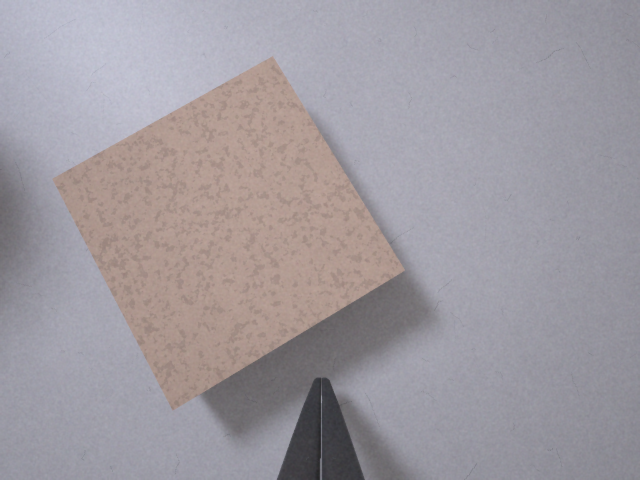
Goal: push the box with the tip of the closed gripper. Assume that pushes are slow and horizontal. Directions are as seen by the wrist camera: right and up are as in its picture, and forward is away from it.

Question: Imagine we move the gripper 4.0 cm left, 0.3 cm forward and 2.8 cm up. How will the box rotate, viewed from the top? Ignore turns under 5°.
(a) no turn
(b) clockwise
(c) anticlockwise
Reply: b
